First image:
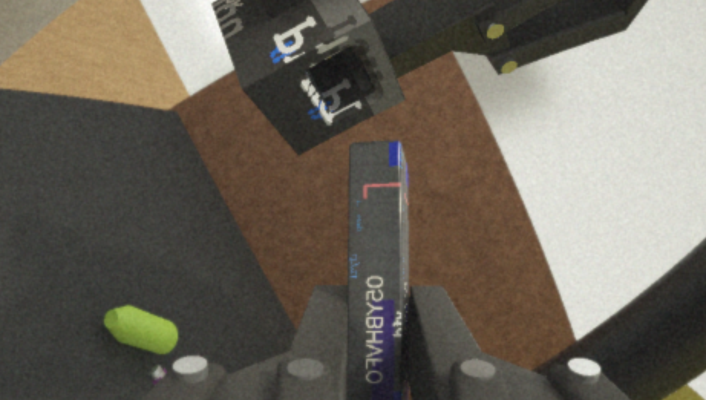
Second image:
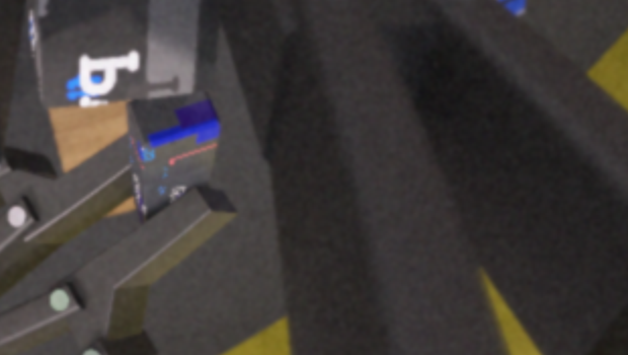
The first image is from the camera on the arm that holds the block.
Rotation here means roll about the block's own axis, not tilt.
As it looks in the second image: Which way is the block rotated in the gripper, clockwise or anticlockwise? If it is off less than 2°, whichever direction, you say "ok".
Clockwise

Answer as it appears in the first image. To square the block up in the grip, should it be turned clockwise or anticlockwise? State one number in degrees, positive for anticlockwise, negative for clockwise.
-11
